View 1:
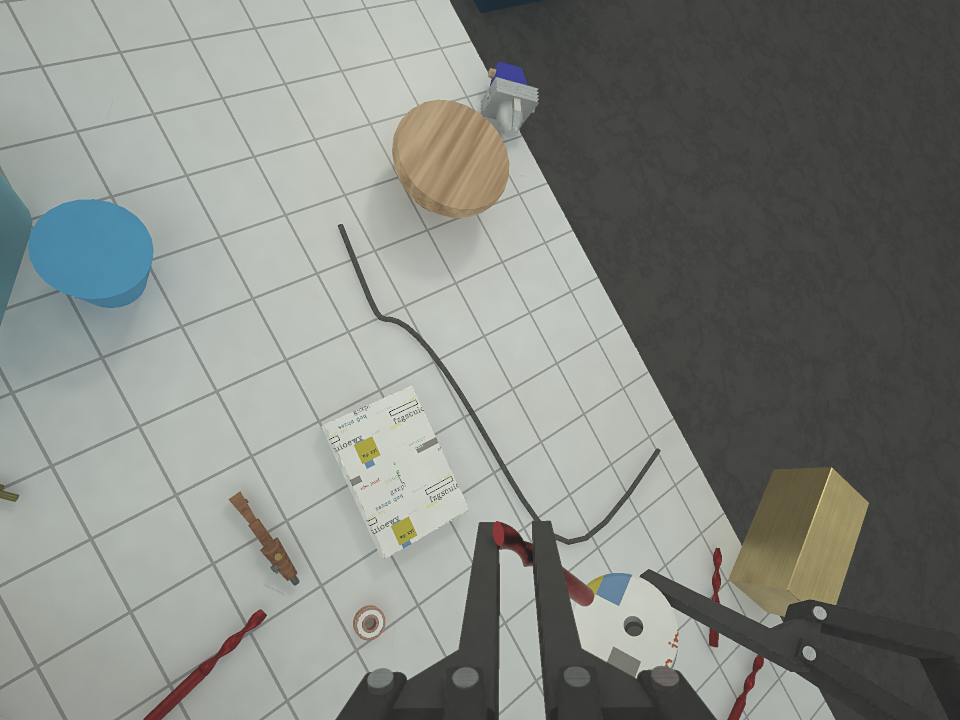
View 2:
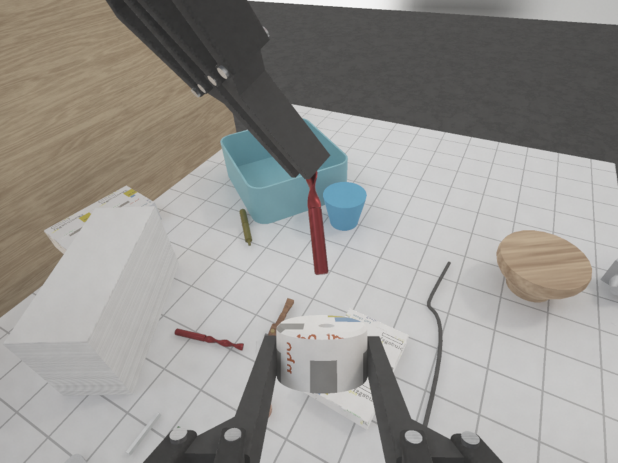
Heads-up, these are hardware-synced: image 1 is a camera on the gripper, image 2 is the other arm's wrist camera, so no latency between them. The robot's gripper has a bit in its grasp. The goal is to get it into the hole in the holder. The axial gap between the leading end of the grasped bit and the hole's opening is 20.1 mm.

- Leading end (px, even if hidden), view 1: x=585, y=596
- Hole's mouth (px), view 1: x=633, y=626
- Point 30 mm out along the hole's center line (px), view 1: x=628, y=606
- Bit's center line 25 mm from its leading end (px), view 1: x=560, y=578
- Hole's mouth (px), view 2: x=326, y=325
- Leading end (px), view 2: x=321, y=274
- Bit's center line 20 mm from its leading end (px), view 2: x=317, y=232
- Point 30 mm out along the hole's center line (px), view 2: x=326, y=254
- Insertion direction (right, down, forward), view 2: [0.00, 1.00, -0.02]
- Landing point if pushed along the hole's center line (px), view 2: x=321, y=317
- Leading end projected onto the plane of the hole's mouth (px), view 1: x=591, y=610
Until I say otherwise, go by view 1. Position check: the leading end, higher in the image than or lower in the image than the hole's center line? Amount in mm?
6.3 mm higher
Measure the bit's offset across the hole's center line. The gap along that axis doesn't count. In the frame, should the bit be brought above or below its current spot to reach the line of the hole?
Below
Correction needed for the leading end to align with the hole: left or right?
Right
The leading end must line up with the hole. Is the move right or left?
Right
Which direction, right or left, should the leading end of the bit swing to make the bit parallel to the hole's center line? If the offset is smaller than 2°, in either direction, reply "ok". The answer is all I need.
Left
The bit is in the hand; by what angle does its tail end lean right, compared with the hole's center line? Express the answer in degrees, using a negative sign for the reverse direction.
-11.6
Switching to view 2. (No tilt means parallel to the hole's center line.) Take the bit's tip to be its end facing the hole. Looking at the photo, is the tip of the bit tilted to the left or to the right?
To the right.
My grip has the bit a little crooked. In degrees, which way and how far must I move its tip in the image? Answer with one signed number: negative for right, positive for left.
6.0°
